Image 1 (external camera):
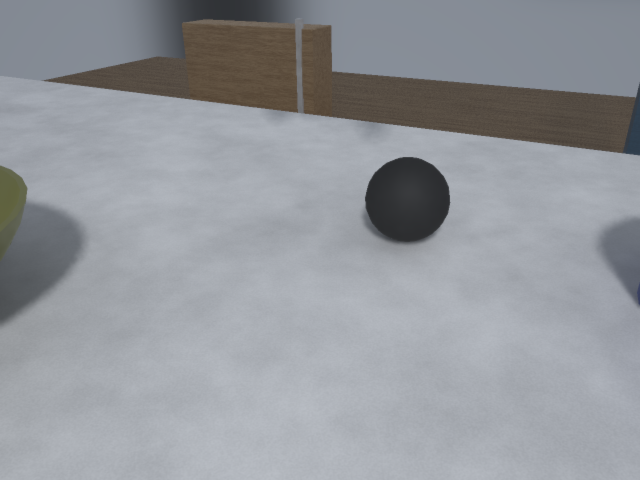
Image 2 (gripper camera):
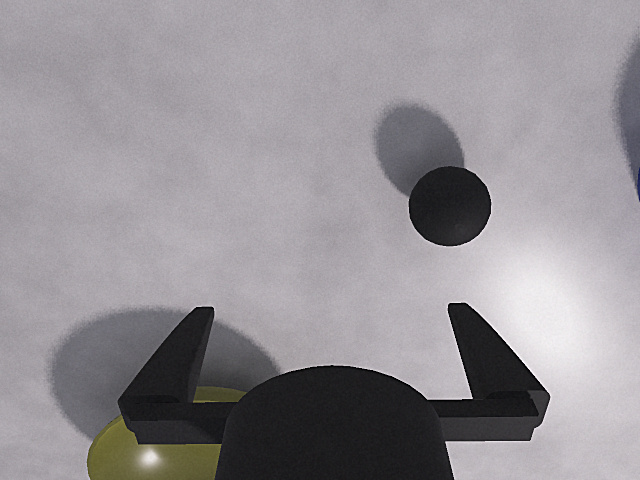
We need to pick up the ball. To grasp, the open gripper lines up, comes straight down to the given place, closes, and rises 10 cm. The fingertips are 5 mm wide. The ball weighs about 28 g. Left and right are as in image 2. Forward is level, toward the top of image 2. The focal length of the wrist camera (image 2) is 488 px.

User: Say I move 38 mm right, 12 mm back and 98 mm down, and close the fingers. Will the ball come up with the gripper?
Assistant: No.
